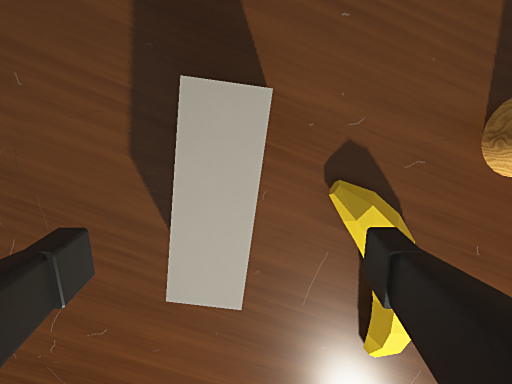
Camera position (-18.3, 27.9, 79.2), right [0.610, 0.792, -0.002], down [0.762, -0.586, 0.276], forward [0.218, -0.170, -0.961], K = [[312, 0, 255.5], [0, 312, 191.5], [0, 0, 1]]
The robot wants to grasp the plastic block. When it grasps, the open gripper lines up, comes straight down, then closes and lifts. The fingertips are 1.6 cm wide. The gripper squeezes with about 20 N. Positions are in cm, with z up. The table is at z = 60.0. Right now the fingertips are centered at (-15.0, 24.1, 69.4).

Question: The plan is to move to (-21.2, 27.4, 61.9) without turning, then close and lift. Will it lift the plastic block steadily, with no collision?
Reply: No.

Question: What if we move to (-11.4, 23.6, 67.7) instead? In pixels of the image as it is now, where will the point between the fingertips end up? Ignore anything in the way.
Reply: (276, 299)

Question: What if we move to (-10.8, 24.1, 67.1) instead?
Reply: (291, 294)

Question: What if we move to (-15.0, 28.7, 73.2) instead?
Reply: (388, 209)
